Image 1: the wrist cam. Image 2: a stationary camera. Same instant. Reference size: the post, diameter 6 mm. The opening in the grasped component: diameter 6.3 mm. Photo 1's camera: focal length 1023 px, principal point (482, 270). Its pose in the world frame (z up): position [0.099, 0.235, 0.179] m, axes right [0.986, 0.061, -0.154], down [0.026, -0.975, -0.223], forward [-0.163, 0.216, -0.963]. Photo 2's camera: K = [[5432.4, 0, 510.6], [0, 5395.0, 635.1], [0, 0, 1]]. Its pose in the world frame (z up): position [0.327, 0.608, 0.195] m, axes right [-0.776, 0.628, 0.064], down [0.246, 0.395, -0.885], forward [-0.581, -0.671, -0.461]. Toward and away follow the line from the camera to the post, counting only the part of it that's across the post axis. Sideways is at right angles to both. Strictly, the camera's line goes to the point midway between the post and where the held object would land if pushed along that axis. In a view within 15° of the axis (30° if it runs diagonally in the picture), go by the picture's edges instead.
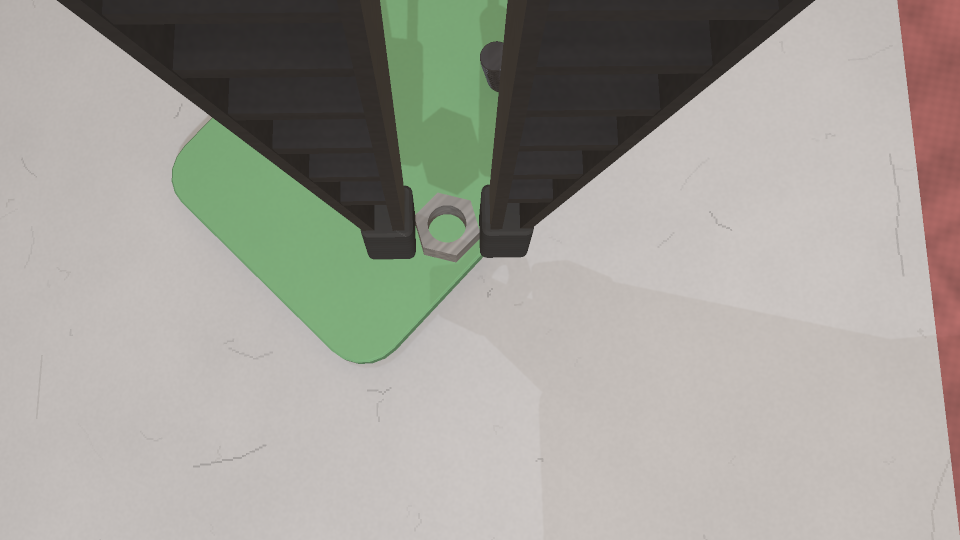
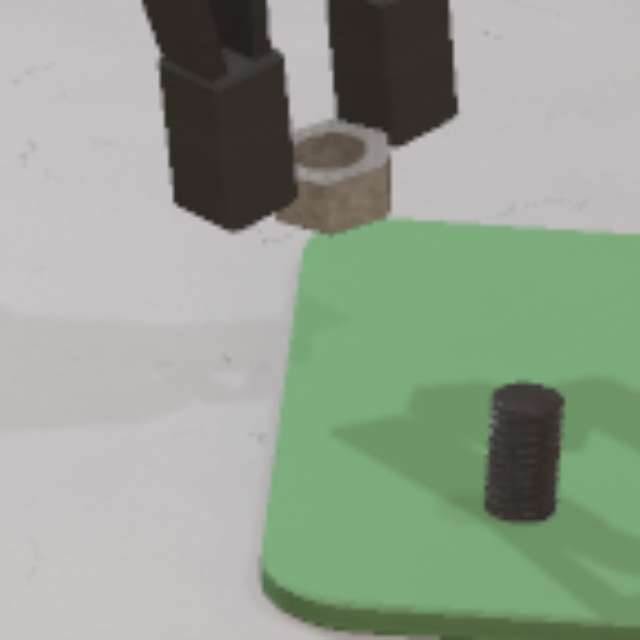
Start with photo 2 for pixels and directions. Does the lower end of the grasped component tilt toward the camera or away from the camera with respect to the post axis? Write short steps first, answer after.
Lower end at (334, 204)
10 mm back along its center line: (324, 100)
If it were straight, that would be at (340, 93)
The difference has a component of 6.0 px toward the camera
At about 4.48 px/mm, that's 6.0 / 4.48 = 1.3 mm
Its upper end leans asin(1.3 / 10) = 7° that way, so its lower end points away from the camera
Final answer: away
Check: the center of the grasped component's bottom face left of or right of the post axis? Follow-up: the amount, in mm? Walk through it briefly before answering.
Lower end at (334, 204), post at (528, 396)
Gap along the axis ≈ 3.2 mm
Pushed straight on, it lands at (332, 238)
Its miss has a component of 205.1 px left
Scale that way ≈ 12.22 px/mm
Offset = 205.1 / 12.22 = 16.8 mm
Final answer: left, 16.8 mm
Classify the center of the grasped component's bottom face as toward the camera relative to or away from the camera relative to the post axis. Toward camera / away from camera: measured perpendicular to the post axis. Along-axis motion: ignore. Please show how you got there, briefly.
Photo 2: lower end at (334, 204), post at (528, 396)
Photo 1: lower end at (447, 232), post at (495, 55)
Let g be the gap along the axis, d the offset away from photo 2's camera, and s the offset to the right in photo 2
s ≈ -16.8 mm
In photo 2 it looks 15.1 mm out along the axis: 0.91 g + 0.42 d + 0.01 s = 15.1
In photo 1 it looks -17.0 mm across the axis (right is positive): -0.87 d - 0.5 s = -17.0
Solving: g = 3.3 mm, d = 29.2 mm
Final answer: away
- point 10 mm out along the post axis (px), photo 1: (487, 30)
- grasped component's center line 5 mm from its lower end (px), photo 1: (447, 223)
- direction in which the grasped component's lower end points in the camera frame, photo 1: [-0.03, 0.24, 0.97]
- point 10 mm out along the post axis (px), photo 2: (536, 282)
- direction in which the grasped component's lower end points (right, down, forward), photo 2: [0.06, 0.82, 0.57]
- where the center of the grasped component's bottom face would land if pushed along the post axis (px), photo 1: (450, 237)
